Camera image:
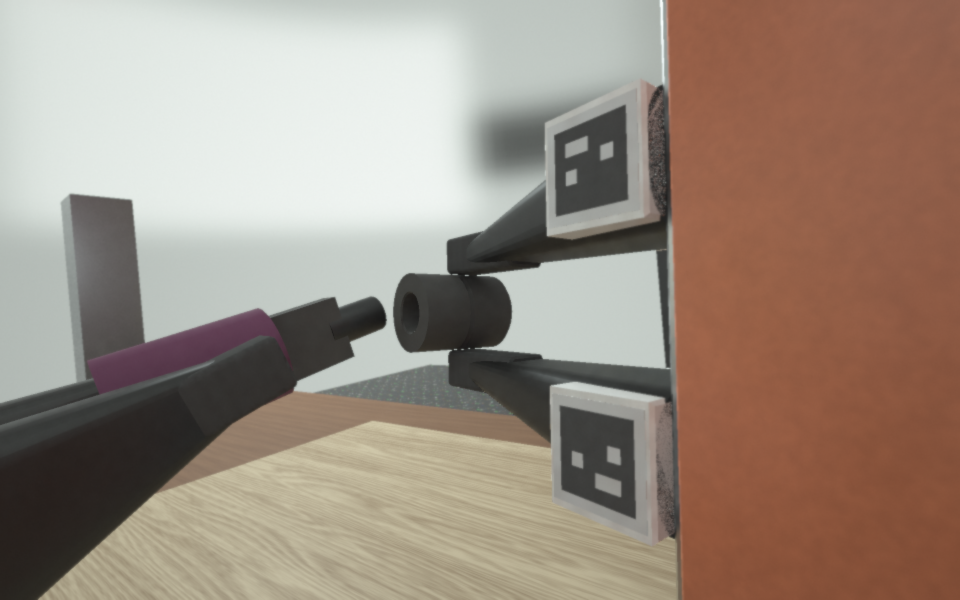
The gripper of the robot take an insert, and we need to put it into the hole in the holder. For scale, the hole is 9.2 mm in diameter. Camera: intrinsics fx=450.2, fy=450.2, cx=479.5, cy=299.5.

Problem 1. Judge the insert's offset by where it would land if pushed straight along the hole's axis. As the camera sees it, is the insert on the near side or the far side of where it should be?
the far side
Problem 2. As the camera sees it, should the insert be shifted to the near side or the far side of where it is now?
the near side
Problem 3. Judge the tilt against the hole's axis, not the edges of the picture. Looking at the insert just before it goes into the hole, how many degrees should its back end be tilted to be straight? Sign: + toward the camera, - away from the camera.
-6°
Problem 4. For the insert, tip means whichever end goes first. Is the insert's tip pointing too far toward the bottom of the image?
No
